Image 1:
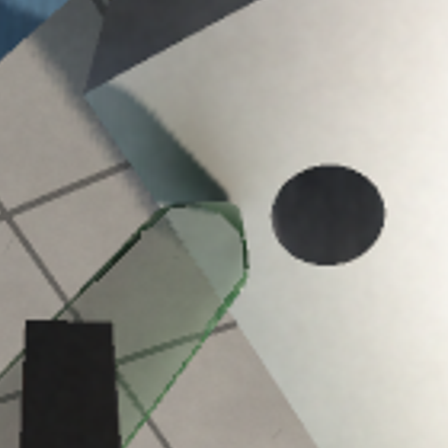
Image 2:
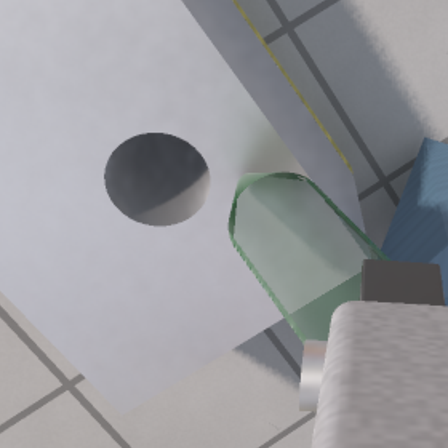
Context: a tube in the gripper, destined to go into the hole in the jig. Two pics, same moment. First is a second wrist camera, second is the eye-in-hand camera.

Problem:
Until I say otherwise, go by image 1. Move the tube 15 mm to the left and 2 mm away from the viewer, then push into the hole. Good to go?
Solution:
Not yet. That move goes the wrong way. Tilt the tube's tail end 19° to the right and 5° away from the viewer, pivoting on its leading end. Shift the tube 15 mm to the right and 2 mm away from the viewer. Then guide it straight in.
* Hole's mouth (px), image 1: (328, 216)
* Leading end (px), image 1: (228, 214)
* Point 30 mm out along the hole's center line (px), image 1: (343, 326)
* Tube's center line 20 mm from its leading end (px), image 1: (179, 273)
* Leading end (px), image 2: (248, 183)
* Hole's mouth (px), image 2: (158, 180)
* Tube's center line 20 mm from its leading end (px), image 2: (290, 233)
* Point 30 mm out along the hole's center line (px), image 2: (134, 261)
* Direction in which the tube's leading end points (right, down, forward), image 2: [-0.51, -0.39, 0.77]
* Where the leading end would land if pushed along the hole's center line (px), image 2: (248, 180)
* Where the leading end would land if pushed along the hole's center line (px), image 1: (228, 209)
